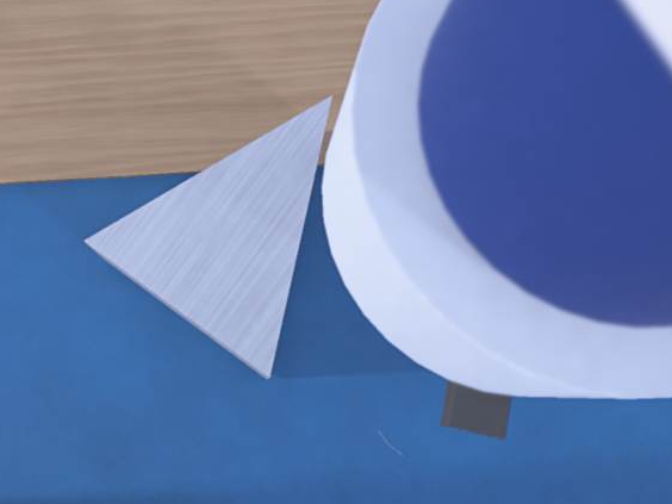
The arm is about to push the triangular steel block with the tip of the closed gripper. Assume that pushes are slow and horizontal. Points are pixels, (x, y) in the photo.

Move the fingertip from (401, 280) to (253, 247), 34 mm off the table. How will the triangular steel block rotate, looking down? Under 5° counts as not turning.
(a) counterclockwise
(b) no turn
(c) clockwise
b
